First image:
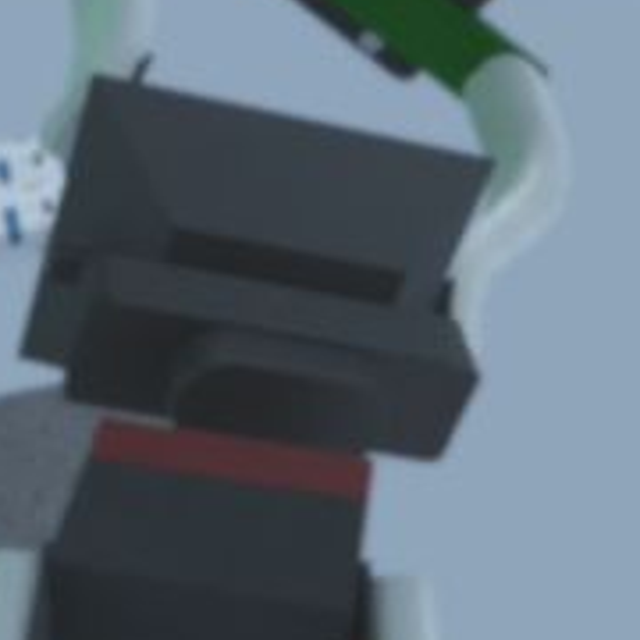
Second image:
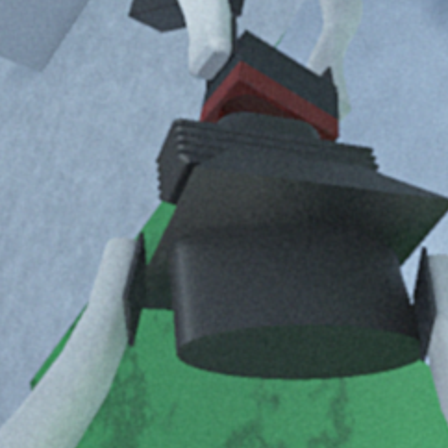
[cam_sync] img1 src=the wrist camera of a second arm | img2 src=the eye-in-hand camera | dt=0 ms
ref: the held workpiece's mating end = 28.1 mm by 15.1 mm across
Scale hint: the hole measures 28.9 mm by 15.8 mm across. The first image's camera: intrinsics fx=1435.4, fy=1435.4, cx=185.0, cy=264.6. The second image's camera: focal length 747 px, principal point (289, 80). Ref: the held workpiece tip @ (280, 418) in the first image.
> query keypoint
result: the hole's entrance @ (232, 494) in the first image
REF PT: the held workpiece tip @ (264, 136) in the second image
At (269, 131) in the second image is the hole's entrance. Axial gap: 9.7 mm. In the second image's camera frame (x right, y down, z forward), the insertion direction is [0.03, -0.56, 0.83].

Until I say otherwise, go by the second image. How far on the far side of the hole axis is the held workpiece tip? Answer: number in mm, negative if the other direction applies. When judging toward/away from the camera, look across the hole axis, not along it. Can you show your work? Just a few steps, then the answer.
The second image: tip at (264, 136), hole at (269, 131)
The first image: tip at (280, 418), hole at (232, 494)
Let g be the gap along the axis, d the offset away from the second image's camera, and s the offset to the right in the second image
s ≈ -1.1 mm
In the second image it looks 1.2 mm out along the axis: 0.62 g + 0.79 d = 1.2
In the first image it looks 10.4 mm out along the axis: 0.7 g - 0.65 d + 0.29 s = 10.4
Solving: g = 9.7 mm, d = -6.1 mm
Answer: -6.1

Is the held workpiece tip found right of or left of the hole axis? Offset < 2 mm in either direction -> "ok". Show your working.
Tip at (264, 136), hole at (269, 131)
Gap along the axis ≈ 9.7 mm
Pushed straight in, it lands at (266, 113)
Its miss has a component of 4.2 px left
Scale that way ≈ 3.84 px/mm
Offset = 4.2 / 3.84 = 1.1 mm
Answer: ok

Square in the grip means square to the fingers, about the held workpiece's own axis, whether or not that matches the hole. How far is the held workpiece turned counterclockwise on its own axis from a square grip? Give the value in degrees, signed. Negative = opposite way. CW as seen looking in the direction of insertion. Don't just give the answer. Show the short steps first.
Across its tip, its midline runs from (213, 128) to (312, 143)
Square in the fingers, that would run from (210, 142) to (316, 130)
So it's rolled about 21° clockwise
Answer: -21

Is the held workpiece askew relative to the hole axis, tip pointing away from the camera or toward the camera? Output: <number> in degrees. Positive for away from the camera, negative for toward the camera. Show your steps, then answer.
If it were straight, the held workpiece would be seen about 39° from end-on
It's seen about 49° from end-on
Its back end leans 49 - 39 = 10° away from the camera, so its tip points toward the camera
Answer: -10

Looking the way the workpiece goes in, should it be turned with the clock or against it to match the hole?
With it

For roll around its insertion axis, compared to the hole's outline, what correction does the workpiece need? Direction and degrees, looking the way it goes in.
Clockwise 14°

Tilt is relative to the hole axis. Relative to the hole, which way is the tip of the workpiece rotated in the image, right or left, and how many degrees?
Left, 13 degrees

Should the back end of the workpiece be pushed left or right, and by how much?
Left, 13°
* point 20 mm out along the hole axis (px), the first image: (258, 390)
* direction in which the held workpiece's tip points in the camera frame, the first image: [0.07, 0.56, -0.82]
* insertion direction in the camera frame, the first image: [-0.20, 0.56, -0.81]
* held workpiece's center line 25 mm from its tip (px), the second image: (281, 218)
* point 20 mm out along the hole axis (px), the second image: (264, 183)
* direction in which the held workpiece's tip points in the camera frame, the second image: [-0.18, -0.68, 0.71]
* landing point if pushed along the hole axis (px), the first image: (268, 471)
